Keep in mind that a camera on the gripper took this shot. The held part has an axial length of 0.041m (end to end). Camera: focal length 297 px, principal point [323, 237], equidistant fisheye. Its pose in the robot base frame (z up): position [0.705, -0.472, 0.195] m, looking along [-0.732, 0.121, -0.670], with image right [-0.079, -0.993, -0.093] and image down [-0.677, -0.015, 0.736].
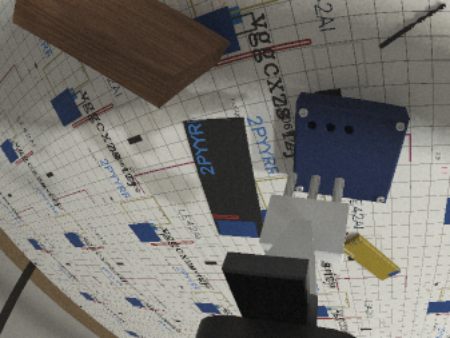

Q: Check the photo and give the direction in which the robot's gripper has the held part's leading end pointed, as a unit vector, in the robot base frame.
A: [0.33, -0.09, -0.94]
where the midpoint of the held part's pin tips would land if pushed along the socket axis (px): [325, 131]
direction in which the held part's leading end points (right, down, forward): [0.15, -0.91, 0.38]
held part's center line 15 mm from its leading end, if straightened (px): [312, 196]
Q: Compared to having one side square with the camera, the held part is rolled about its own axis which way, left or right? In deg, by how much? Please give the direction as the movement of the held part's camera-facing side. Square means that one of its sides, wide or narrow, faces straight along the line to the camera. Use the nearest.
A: 9° left
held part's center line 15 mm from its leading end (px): [311, 202]
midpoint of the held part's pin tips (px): [316, 177]
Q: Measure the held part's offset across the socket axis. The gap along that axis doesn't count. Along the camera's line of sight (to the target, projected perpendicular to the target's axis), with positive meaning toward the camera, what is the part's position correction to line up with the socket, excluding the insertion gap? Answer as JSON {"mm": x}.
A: {"mm": 3.0}
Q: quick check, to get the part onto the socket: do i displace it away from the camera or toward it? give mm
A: toward the camera, 3.0 mm
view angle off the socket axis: 27°
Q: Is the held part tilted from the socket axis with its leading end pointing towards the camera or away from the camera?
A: towards
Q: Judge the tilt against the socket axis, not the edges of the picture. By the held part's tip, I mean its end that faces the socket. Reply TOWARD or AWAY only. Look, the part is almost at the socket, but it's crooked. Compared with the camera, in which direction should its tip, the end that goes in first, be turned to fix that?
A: AWAY
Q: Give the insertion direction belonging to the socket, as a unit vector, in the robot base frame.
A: [0.00, 0.00, -1.00]
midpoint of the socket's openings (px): [330, 127]
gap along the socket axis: 51.7 mm
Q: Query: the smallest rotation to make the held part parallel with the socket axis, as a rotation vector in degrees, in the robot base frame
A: [5, 19, 0]
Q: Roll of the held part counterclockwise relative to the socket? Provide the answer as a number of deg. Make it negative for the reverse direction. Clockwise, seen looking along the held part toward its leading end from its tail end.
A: 4
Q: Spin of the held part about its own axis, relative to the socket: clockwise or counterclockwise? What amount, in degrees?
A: 4° counterclockwise
